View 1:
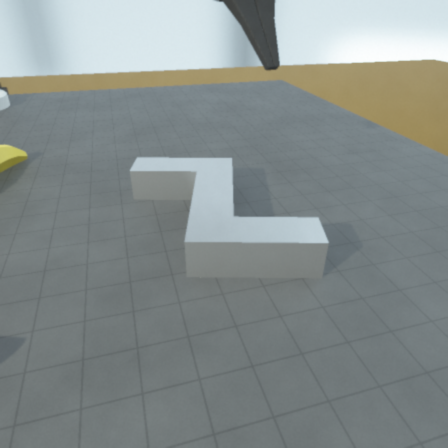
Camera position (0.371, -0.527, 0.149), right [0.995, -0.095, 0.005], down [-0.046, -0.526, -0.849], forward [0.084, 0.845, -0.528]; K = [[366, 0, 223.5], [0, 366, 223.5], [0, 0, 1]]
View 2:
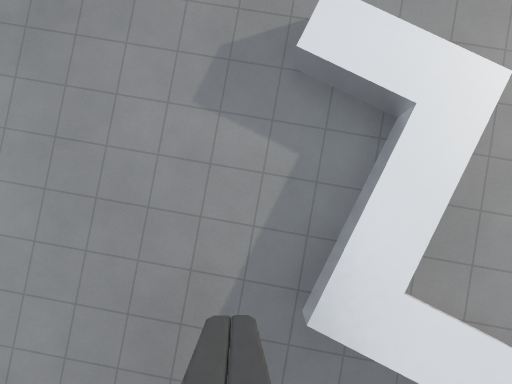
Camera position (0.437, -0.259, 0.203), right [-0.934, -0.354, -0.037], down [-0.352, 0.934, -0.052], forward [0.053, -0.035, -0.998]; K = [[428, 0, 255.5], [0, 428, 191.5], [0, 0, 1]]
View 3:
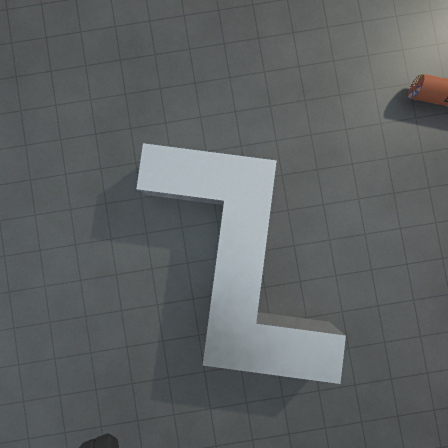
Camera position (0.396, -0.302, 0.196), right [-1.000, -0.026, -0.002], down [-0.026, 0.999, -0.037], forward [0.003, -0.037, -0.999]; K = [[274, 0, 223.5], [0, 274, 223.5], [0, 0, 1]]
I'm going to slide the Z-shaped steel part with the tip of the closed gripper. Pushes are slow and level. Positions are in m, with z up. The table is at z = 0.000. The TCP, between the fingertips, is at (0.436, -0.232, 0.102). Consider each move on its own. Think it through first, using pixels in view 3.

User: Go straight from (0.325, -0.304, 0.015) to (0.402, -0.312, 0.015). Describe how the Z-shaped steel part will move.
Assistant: Center of mass: (238, 259)
Path: (331, 234) to (216, 219)
Looking along the push, its line passes 0.025 m right of the center of mass.
Pushing on the right turns it counterclockwise.
Answer: It slides, and turns counterclockwise by about 20° (seen from above).

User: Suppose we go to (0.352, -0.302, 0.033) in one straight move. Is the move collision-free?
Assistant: Path of the gripper's tip: (98, 439) to (299, 236)
Height above the table: 0.102 m to 0.033 m
Nothing is in the way.
Answer: Yes

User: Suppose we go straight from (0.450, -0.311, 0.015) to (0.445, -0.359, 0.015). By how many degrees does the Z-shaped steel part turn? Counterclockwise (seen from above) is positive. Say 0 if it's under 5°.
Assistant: Center of mass: (238, 259)
Path: (144, 218) to (154, 147)
Looking along the push, its line passes 0.066 m left of the center of mass.
Pushing on the left turns it clockwise.
Answer: -15

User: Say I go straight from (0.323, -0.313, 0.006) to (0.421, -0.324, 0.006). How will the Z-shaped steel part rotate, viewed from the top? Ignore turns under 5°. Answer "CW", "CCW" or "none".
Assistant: Center of mass: (238, 259)
Path: (330, 220) to (189, 202)
Looking along the push, its line passes 0.034 m right of the center of mass.
Pushing on the right turns it counterclockwise.
Answer: CCW

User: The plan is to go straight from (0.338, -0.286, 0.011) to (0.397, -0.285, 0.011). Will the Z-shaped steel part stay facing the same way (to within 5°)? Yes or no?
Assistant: Center of mass: (238, 259)
Path: (310, 261) to (223, 260)
Looking along the push, its line passes 0.001 m left of the center of mass.
That leaves almost no lever to turn it.
Answer: Yes
